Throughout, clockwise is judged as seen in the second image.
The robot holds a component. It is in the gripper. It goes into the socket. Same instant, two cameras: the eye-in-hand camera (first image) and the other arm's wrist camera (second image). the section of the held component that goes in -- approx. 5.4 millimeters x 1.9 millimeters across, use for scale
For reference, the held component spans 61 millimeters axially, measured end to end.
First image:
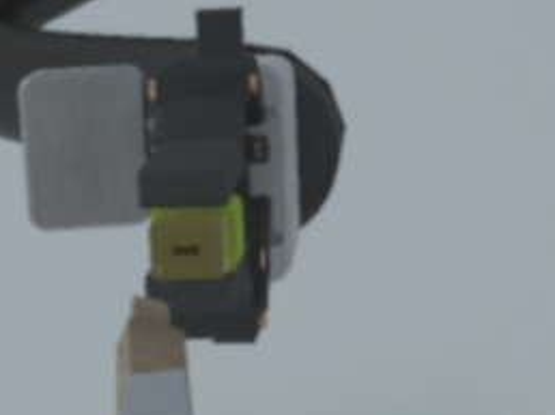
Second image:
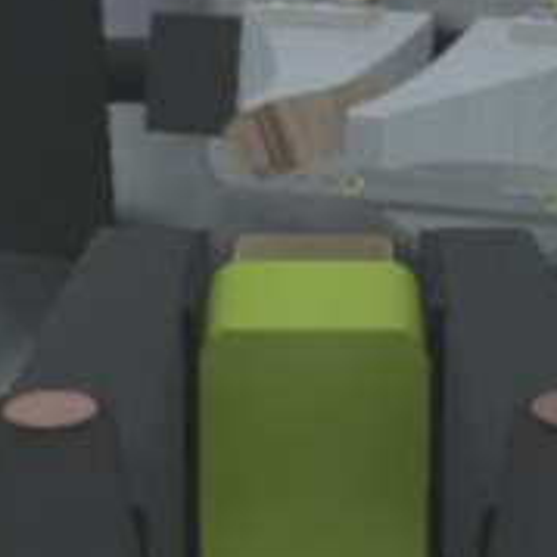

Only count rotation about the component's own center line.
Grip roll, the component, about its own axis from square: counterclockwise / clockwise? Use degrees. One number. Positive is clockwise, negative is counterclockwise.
-26

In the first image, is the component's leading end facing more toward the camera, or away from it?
away
